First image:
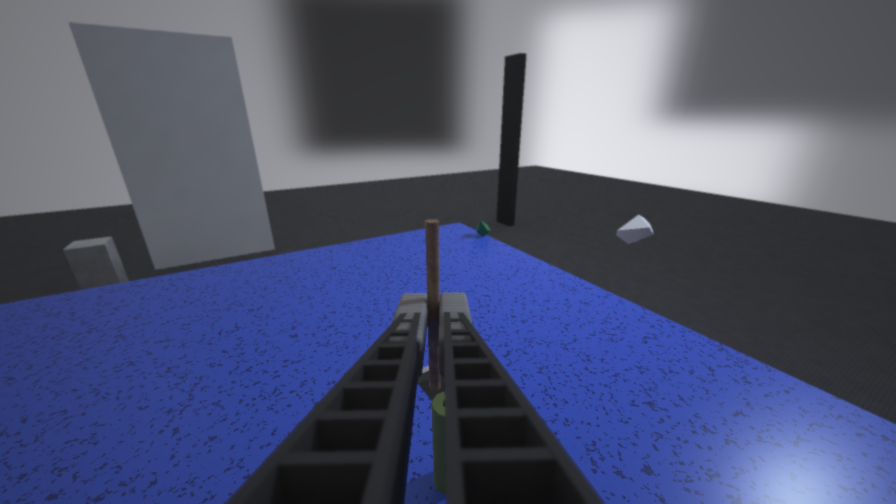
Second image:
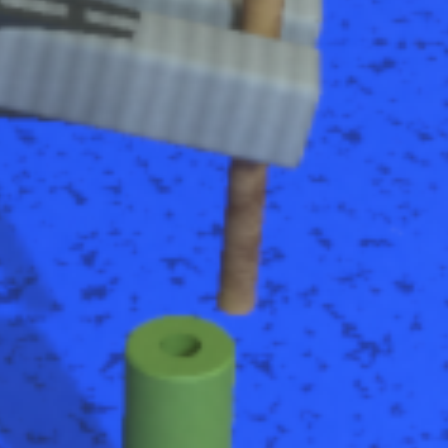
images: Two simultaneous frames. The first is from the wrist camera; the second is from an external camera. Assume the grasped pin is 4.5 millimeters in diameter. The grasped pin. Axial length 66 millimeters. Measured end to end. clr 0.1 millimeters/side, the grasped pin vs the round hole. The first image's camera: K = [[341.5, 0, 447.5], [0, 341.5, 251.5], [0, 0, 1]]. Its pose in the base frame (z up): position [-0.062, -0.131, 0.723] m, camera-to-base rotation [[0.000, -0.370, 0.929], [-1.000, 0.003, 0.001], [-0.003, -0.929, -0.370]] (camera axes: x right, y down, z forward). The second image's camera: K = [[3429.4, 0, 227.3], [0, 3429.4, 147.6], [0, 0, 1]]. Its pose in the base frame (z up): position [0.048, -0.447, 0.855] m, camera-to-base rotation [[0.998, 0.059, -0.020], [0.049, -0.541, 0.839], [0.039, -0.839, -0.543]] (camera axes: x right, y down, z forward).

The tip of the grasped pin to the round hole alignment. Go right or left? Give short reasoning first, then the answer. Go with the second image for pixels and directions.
Tip at (235, 304), round hole at (180, 345)
Gap along the axis ≈ 2.4 mm
Pushed straight in, it lands at (234, 321)
Its miss has a component of 53.4 px right
Scale that way ≈ 8.71 px/mm
Offset = 53.4 / 8.71 = 6.1 mm
Final answer: left

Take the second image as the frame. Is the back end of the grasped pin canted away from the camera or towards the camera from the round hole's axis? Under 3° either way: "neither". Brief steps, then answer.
If it were straight, the grasped pin would be seen about 55° from end-on
It's seen about 54° from end-on
Its back end leans 55 - 54 = 1° towards the camera, so its tip points away from the camera
Final answer: neither

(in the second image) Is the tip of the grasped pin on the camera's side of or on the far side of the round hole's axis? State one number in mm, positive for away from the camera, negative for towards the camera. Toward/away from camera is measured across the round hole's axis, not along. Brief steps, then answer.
The second image: tip at (235, 304), round hole at (180, 345)
The first image: tip at (434, 386), round hole at (448, 403)
Let g be the gap along the axis, d the offset away from the second image's camera, and s the offset to the right in the second image
s ≈ 6.1 mm
In the second image it looks 4.9 mm out along the axis: 0.81 g + 0.59 d - 0.01 s = 4.9
In the first image it looks -5.3 mm across the axis (right is positive): -1.0 d - 0.03 s = -5.3
Solving: g = 2.4 mm, d = 5.1 mm
Final answer: 5.1
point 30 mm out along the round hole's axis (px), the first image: (448, 336)
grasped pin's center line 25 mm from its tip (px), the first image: (434, 330)
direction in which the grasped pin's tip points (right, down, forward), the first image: [0.00, 0.94, 0.34]
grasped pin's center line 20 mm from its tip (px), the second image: (249, 159)
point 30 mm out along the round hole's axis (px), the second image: (189, 123)
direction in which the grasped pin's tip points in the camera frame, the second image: [-0.07, 0.84, 0.54]
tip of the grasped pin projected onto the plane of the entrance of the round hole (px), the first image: (435, 391)

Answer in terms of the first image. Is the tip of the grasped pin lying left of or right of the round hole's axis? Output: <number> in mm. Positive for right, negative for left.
-5.1

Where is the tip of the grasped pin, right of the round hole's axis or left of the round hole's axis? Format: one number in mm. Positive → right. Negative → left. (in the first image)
-5.1
